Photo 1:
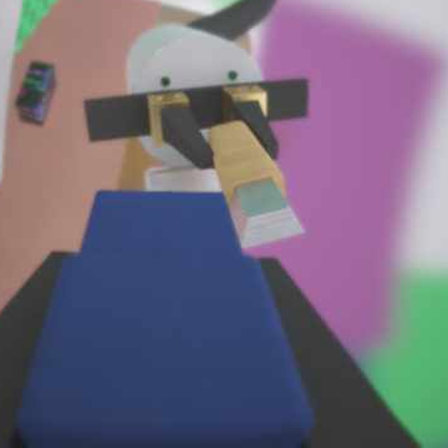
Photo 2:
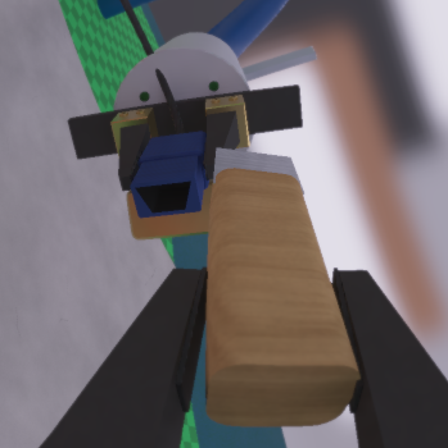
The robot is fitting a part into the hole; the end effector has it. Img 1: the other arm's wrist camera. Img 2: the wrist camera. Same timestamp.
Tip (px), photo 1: (270, 227)
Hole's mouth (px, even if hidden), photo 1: (159, 223)
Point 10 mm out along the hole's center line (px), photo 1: (159, 195)
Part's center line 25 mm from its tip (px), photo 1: (249, 182)
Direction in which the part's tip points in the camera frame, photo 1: [0.04, 0.34, -0.94]
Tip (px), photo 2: (250, 169)
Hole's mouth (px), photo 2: (165, 198)
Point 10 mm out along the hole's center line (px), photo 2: (160, 213)
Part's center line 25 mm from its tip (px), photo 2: (257, 222)
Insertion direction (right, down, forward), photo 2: [-0.10, -0.34, 0.93]
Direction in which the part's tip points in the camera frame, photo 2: [-0.10, -0.34, 0.93]
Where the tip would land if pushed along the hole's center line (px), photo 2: (247, 137)
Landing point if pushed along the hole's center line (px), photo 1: (298, 289)
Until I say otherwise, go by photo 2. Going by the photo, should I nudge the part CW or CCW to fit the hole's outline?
Nudge it 16° CCW.
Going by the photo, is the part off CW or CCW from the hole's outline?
It's off 16° CW.
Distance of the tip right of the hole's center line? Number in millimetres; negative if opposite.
22
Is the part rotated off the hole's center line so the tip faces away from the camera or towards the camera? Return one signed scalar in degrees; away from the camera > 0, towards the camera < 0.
0
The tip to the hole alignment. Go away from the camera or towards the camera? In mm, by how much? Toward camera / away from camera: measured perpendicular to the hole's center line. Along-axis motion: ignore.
24 mm away
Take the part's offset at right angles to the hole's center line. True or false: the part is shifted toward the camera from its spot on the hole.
True
